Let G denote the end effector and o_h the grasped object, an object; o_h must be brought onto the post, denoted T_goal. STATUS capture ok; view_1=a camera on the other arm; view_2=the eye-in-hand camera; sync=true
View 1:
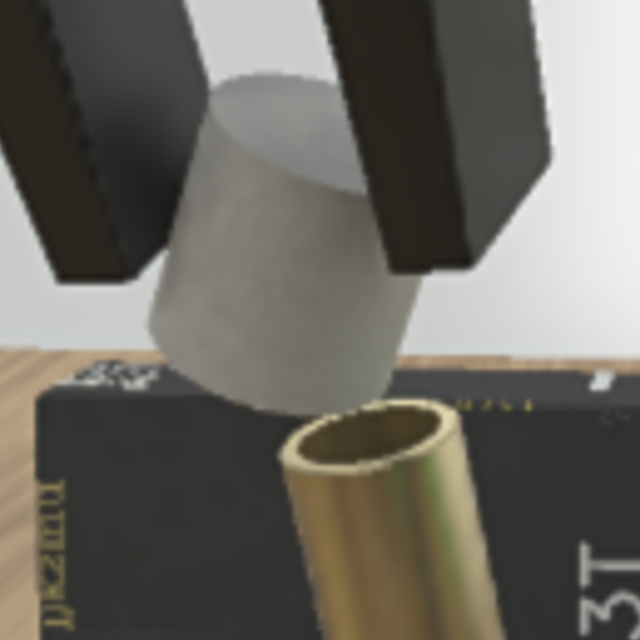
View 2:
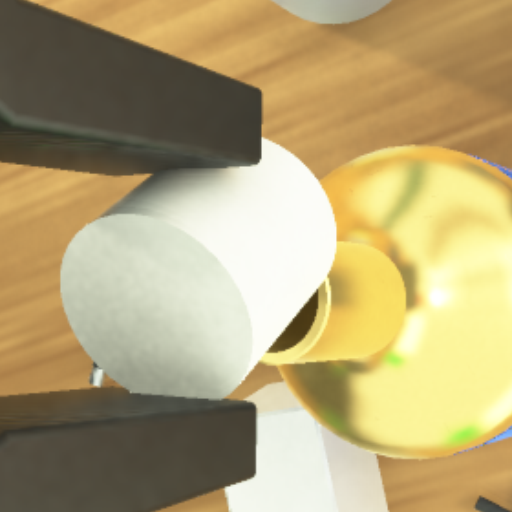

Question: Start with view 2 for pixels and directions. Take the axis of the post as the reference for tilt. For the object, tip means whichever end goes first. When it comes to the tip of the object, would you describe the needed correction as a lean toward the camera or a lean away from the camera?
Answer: Toward
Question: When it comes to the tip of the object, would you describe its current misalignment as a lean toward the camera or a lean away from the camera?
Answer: Away
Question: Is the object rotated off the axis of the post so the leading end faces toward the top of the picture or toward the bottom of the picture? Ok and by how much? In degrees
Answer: 29° up
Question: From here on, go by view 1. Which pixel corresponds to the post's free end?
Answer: (369,434)
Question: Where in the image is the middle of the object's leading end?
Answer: (268,351)
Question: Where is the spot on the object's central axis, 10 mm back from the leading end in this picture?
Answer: (308,222)
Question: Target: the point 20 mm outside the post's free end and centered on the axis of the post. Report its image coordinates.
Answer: (306,148)
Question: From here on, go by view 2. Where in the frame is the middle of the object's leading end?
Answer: (248,221)
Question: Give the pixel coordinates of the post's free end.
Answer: (270,298)
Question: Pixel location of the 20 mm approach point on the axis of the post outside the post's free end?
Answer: (137,296)
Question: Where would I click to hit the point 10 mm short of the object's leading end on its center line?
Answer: (194,274)
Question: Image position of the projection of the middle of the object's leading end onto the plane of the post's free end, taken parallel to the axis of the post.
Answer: (281,226)
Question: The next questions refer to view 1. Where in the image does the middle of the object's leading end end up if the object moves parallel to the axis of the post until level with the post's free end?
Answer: (287,431)
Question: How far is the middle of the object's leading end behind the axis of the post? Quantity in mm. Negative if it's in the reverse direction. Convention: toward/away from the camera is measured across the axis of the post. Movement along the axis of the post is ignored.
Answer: +4
